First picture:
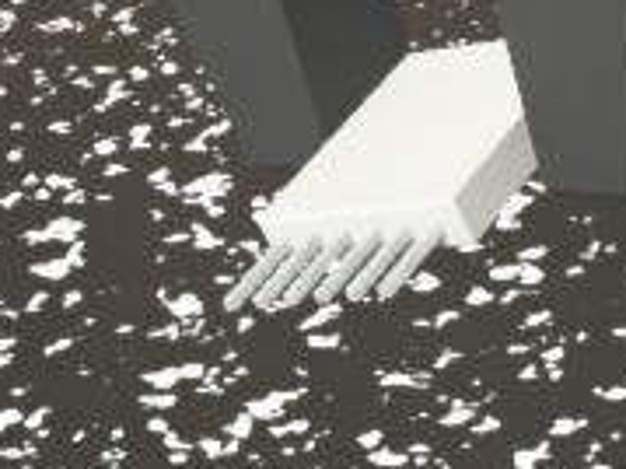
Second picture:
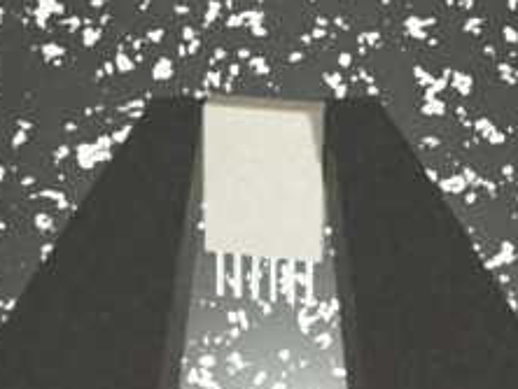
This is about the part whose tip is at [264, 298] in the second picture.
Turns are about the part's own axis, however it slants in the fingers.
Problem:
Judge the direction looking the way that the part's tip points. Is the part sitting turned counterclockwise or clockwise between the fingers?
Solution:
Clockwise
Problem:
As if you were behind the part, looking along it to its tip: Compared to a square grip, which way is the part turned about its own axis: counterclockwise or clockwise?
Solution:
Clockwise
